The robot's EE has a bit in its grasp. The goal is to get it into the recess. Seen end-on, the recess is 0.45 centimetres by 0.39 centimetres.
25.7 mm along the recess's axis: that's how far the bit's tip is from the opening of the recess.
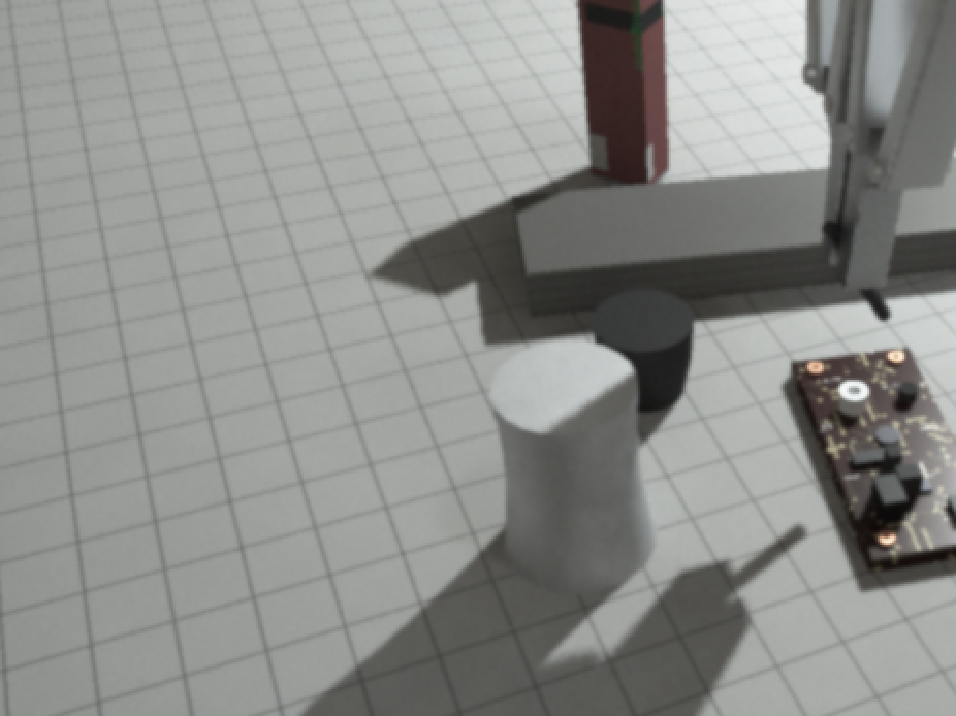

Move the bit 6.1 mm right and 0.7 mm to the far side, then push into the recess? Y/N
No. That move goes the wrong way. Swing the bit's upper end 28.0 degrees right and 11.5 degrees to the far side, pivoting on its leading end. Turn it 3.4 degrees clockwise, as seen from its upper end. Move the bit 6.1 mm left and 0.7 mm to the far side. Then push it straight in.
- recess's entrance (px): (853, 390)
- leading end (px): (885, 316)
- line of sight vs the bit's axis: 48.4 degrees
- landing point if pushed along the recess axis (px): (876, 394)
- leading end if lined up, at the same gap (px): (861, 312)
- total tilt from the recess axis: 30.1 degrees
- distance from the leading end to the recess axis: 6.2 mm
